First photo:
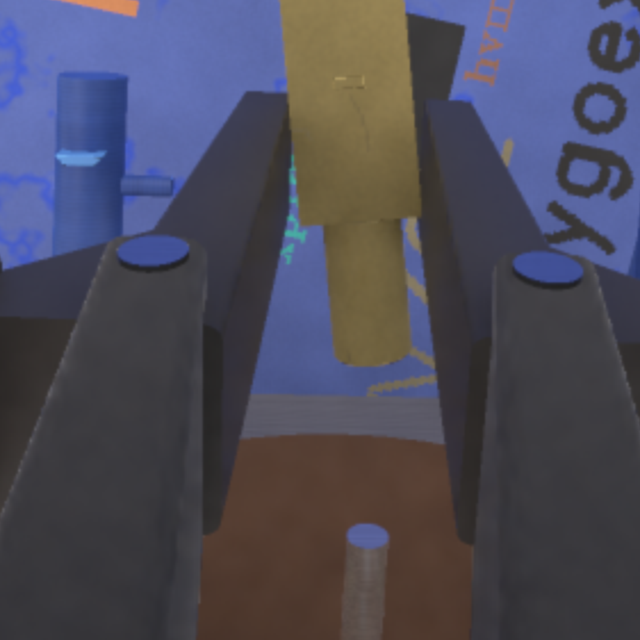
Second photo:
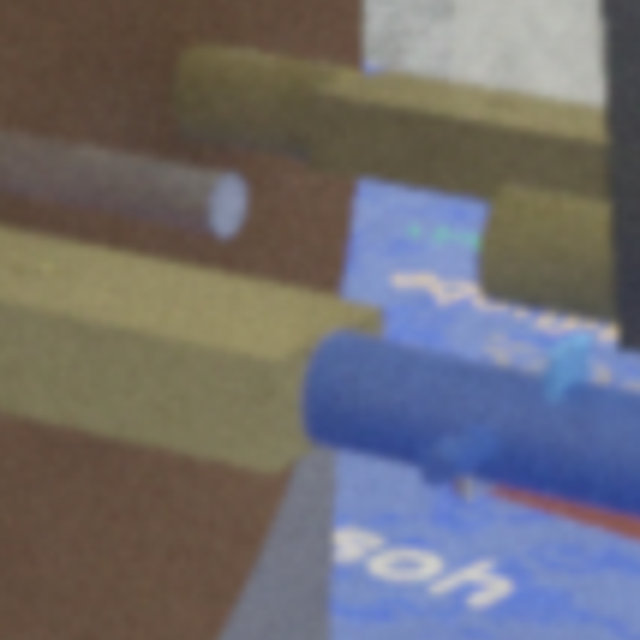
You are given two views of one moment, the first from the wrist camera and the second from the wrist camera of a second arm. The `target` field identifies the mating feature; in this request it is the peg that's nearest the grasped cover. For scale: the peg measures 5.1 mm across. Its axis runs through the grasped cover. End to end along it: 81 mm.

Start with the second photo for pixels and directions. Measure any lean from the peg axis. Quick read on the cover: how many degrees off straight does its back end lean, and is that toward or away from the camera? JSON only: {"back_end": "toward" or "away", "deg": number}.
{"back_end": "away", "deg": 9}

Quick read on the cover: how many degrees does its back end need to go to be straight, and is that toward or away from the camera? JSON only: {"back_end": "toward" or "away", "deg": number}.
{"back_end": "toward", "deg": 9}

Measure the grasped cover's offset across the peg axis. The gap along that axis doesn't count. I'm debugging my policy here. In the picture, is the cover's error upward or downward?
Upward

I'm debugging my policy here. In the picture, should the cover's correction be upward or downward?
Downward
